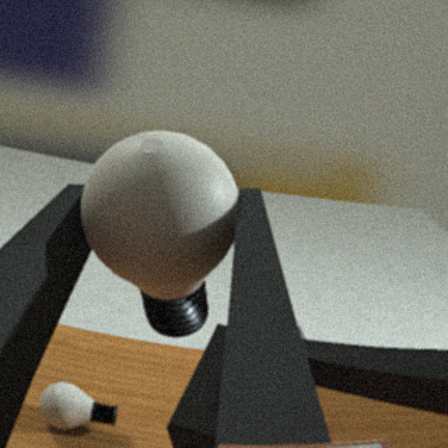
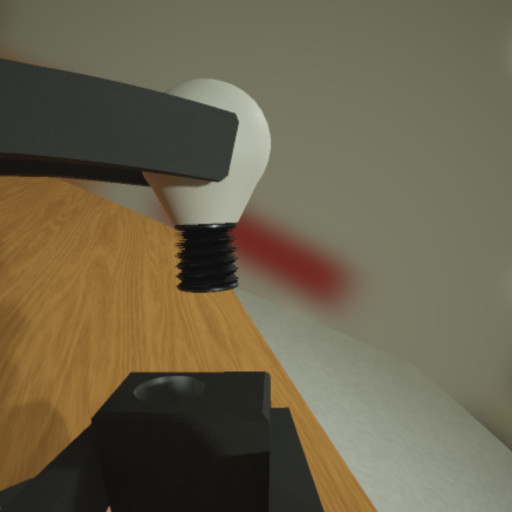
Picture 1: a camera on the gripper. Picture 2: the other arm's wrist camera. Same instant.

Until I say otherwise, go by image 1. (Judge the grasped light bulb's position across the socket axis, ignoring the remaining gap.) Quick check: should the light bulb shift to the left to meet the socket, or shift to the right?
It should shift to the right.

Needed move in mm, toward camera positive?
15.3 mm

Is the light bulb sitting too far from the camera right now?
Yes

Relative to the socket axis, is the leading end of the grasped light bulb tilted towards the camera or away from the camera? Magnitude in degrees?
0°
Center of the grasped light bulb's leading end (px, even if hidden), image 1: [177, 314]
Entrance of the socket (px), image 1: [231, 396]
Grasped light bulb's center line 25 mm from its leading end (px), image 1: [166, 250]
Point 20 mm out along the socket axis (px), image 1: [228, 360]
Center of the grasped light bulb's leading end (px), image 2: [207, 287]
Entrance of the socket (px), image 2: [169, 388]
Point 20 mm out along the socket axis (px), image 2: [162, 308]
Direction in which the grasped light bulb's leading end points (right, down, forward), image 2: [0.02, 0.97, 0.23]
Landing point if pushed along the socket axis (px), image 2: [212, 365]
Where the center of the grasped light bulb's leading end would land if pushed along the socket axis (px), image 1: [185, 356]
